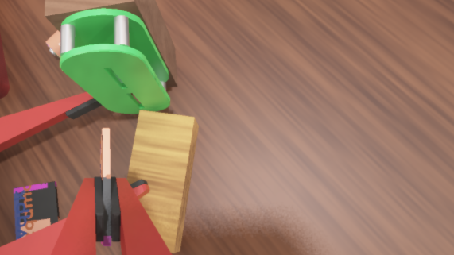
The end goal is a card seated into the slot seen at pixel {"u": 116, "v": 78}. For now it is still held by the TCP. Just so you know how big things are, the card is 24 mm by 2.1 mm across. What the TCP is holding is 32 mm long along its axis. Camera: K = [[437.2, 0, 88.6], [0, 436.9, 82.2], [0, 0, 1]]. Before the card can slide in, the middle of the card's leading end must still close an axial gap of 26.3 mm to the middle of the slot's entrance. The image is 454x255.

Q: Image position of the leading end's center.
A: (104, 136)
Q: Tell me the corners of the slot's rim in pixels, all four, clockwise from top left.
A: (103, 68), (110, 67), (127, 88), (121, 88)
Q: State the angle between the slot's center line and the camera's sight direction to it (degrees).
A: 71°
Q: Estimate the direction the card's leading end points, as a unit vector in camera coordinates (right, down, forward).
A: [0.00, -0.95, 0.33]
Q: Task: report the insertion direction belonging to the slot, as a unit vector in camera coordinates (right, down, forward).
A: [0.00, -0.95, 0.33]
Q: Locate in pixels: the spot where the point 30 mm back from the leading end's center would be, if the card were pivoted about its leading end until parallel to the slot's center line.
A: (105, 237)
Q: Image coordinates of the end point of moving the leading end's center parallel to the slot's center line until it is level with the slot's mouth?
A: (103, 58)
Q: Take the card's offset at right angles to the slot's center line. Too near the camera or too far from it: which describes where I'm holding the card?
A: Too near the camera.
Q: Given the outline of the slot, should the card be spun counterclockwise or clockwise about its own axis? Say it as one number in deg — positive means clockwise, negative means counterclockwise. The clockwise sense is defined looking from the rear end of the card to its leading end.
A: -19
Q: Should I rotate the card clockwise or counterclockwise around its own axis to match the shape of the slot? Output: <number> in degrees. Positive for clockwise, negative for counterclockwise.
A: -19
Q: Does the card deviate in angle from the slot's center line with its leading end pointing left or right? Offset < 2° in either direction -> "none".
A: none
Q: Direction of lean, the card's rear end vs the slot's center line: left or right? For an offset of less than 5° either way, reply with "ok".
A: ok
